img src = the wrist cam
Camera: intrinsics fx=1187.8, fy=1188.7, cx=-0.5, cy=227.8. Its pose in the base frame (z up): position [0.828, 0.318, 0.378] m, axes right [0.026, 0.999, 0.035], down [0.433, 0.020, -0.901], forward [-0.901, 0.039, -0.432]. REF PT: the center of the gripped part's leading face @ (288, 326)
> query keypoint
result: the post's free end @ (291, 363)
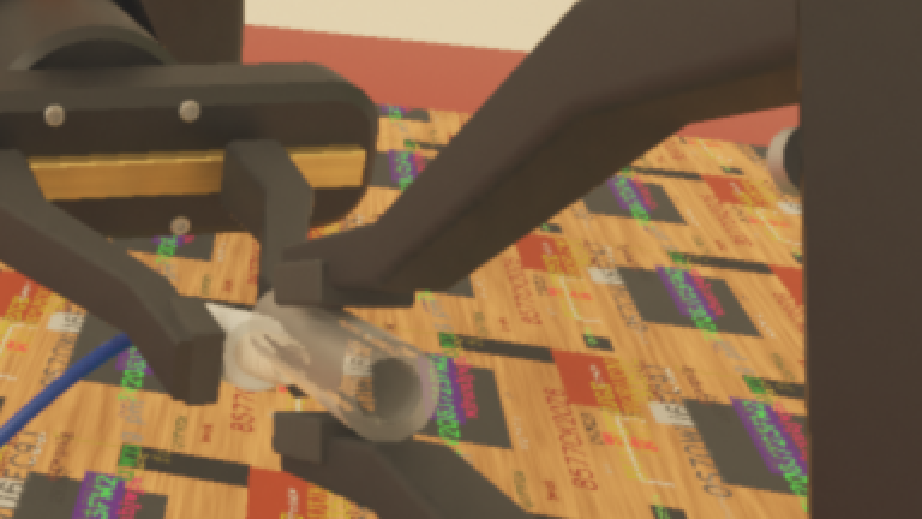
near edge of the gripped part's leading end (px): (249, 315)
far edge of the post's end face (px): (309, 368)
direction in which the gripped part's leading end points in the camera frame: [-0.08, -0.13, 0.99]
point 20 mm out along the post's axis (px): (345, 380)
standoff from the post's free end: 1 mm
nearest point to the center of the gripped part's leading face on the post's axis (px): (293, 364)
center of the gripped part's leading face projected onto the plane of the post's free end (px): (286, 325)

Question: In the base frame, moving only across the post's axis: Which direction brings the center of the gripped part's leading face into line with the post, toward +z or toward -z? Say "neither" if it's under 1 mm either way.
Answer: -z

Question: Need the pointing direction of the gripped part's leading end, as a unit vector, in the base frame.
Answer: [-0.95, -0.04, -0.32]

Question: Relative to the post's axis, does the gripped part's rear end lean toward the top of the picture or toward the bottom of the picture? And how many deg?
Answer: down, 8°

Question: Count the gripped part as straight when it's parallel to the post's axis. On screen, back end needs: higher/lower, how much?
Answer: Higher, 8°

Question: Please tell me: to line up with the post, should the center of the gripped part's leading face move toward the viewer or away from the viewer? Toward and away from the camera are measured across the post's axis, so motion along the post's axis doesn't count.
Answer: away

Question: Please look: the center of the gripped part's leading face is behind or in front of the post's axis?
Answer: in front

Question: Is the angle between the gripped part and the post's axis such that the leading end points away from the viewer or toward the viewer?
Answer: away

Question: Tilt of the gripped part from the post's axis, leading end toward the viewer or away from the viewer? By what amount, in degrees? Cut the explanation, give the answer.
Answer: away, 3°
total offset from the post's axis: 6 mm
